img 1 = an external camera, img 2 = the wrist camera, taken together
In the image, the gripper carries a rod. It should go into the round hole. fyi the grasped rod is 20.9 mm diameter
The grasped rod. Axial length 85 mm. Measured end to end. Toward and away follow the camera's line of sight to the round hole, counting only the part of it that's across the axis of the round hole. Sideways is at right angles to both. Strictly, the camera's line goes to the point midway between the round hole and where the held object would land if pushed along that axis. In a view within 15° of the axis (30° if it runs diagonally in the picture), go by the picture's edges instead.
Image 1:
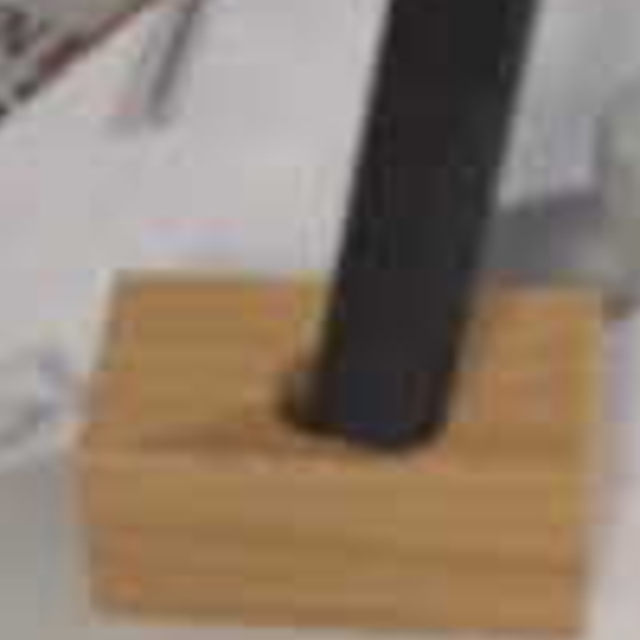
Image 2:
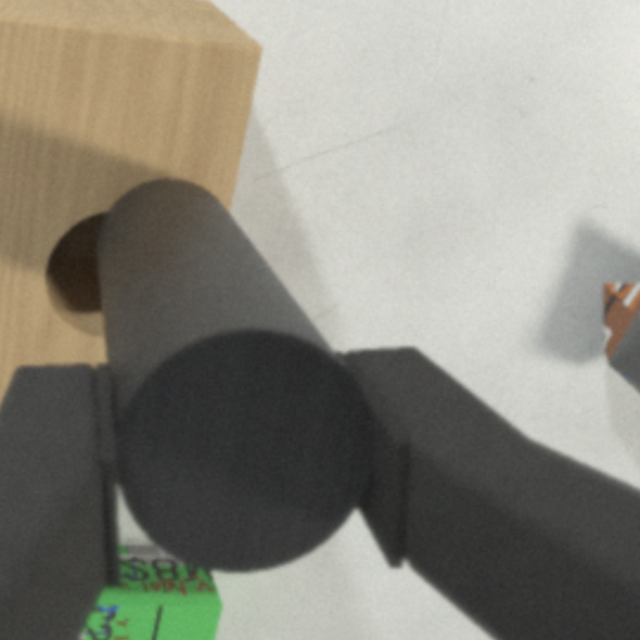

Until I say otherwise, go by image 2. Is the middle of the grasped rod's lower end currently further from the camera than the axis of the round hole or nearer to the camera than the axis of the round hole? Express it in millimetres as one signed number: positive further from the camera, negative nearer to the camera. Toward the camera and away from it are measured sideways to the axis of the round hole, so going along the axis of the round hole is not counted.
-2
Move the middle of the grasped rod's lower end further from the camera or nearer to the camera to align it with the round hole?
further
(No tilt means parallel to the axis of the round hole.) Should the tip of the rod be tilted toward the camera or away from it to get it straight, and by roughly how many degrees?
Toward the camera, 13.9°
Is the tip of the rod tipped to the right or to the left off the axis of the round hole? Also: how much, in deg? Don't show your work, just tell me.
1.8° right
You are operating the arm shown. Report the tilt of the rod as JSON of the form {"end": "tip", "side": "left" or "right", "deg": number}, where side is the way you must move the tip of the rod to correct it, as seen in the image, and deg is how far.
{"end": "tip", "side": "left", "deg": 1.8}
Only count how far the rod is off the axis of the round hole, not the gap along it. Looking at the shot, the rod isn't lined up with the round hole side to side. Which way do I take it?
Left
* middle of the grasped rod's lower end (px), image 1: (376, 409)
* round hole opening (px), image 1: (340, 390)
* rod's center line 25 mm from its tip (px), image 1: (406, 270)
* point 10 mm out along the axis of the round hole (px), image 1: (337, 340)
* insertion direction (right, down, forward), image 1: [0.03, 0.74, 0.67]
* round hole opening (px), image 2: (114, 275)
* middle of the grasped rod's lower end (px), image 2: (167, 248)
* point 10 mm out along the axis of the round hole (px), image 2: (125, 304)
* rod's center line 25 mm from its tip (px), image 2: (182, 286)
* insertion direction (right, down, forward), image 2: [-0.12, -0.37, 0.92]
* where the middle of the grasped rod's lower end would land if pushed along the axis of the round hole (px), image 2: (164, 241)
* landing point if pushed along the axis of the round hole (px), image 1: (377, 423)
